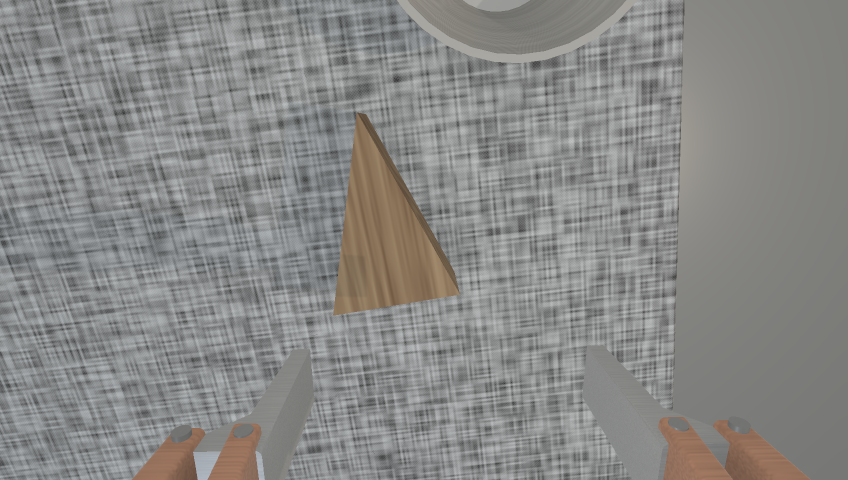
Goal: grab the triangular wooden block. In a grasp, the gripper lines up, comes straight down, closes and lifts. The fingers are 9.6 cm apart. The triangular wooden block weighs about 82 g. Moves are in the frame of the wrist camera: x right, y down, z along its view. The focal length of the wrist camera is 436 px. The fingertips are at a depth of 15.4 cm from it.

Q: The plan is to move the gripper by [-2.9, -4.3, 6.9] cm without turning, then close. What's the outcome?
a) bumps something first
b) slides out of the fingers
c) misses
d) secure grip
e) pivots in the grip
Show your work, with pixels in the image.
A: Open fingertips: [290, 249] and [478, 247]
Their height above the table: 4.3 cm
Way in: clear.
Between the pads: nothing. They close 0.4 cm short of it.
Answer: c

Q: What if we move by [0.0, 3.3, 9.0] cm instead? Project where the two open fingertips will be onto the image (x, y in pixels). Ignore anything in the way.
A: [353, 385] and [525, 382]
